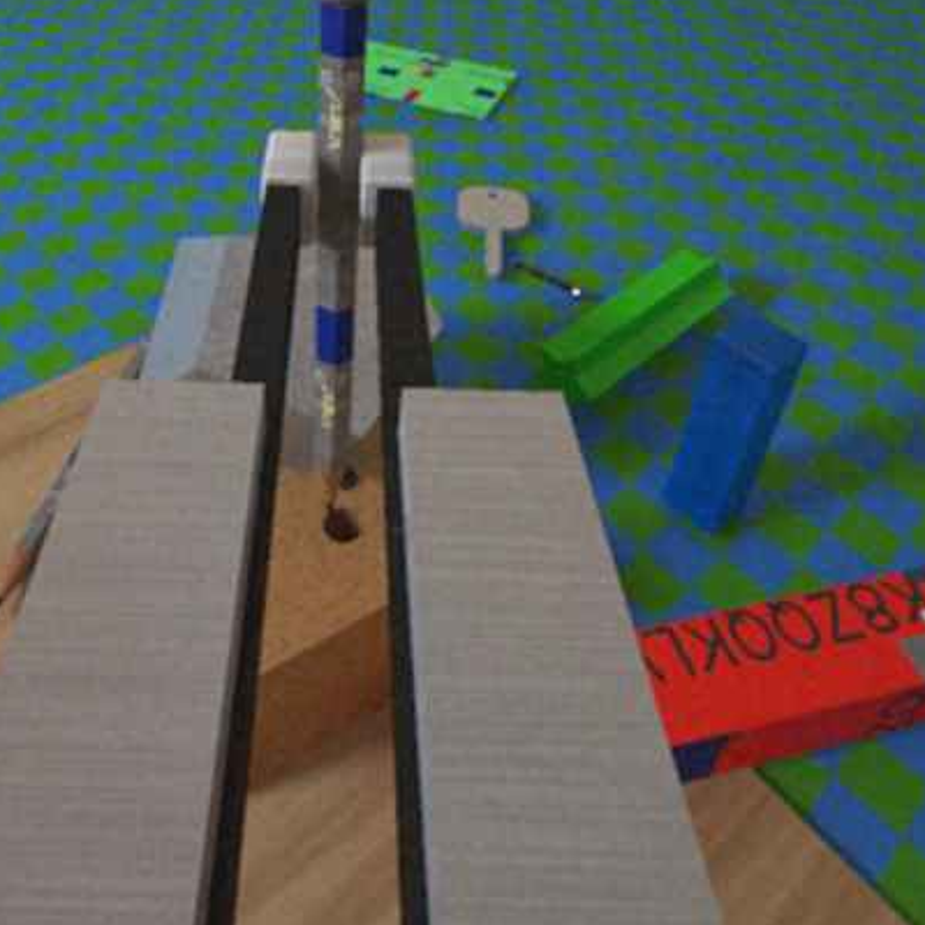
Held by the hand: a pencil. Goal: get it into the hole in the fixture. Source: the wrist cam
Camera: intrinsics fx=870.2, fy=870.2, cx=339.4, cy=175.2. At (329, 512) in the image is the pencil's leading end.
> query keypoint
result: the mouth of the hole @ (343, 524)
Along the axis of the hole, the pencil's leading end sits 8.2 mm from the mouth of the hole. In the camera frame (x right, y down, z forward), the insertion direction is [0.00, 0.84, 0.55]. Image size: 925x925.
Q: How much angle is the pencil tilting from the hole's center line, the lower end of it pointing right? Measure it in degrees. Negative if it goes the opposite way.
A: -1
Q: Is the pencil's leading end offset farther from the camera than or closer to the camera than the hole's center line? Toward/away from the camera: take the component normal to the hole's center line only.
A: Closer
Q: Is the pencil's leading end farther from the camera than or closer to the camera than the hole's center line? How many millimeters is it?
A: 3 mm closer
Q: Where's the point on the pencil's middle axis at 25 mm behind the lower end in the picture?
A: (332, 421)
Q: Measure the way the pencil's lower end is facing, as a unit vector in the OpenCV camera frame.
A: [-0.03, 0.88, 0.48]
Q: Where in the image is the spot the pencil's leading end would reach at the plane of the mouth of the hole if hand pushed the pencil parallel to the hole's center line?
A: (329, 536)
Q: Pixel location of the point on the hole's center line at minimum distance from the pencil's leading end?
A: (343, 500)
